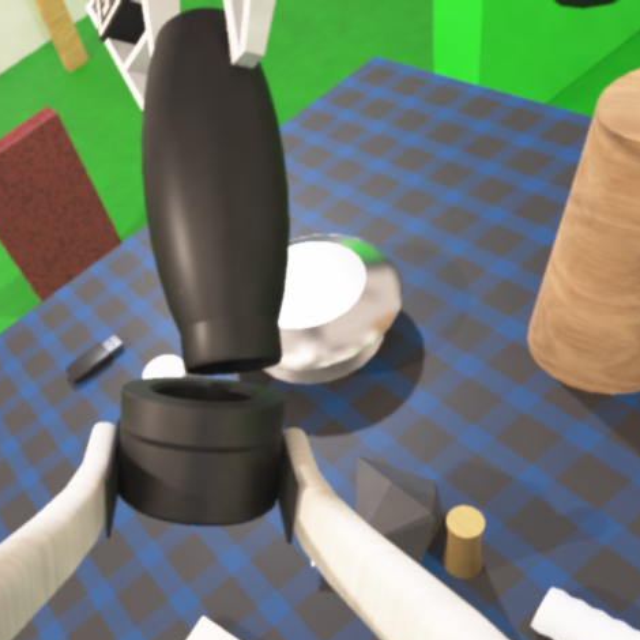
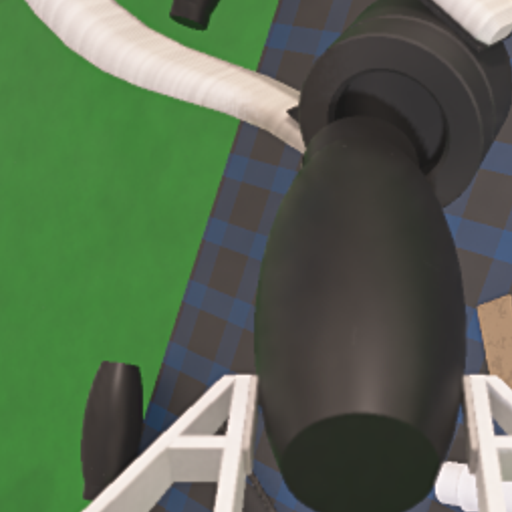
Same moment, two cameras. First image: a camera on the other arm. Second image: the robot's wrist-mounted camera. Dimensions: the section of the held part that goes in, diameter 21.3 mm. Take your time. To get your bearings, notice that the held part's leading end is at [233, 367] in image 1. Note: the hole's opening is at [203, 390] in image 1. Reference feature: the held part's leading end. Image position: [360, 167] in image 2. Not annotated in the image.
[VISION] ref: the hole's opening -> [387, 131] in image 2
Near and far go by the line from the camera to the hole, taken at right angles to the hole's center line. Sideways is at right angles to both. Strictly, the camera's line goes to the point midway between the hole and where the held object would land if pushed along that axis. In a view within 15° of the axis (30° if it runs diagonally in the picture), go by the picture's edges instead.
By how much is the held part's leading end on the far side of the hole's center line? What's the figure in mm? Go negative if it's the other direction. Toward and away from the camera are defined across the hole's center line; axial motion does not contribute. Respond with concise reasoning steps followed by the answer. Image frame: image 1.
Image 1: tip at [233, 367], hole at [203, 390]
Image 2: tip at [360, 167], hole at [387, 131]
Let g be the gap along the axis, d the offset away from image 1's camera, and s the offset to the right in image 1
s ≈ 6.0 mm
In image 1 it looks 5.3 mm out along the axis: 0.98 g + 0.18 d = 5.3
In image 2 it looks -0.1 mm across the axis (right is positive): 1.0 d - 0.01 s = -0.1
Solving: g = 5.4 mm, d = 0.0 mm
=> 0.0
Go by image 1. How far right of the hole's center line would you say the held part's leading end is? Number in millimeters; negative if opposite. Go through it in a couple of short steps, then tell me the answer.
Tip at [233, 367], hole at [203, 390]
Gap along the axis ≈ 5.5 mm
Pushed straight in, it lands at [231, 392]
Its miss has a component of 27.8 px right
Scale that way ≈ 4.66 px/mm
Offset = 27.8 / 4.66 = 6.0 mm
=> 6.0
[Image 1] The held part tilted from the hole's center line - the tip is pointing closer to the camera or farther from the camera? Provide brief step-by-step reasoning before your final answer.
If it were straight, the held part would be seen about 82° from end-on
It's seen about 99° from end-on
Its tail end leans 99 - 82 = 17° farther from the camera, so its tip points closer to the camera
=> Closer
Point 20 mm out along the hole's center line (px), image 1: [209, 296]
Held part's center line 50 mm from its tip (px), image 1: [210, 144]
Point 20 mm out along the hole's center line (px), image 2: [348, 184]
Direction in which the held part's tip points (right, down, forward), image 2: [0.00, -0.68, 0.73]
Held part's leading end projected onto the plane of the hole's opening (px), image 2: [370, 154]
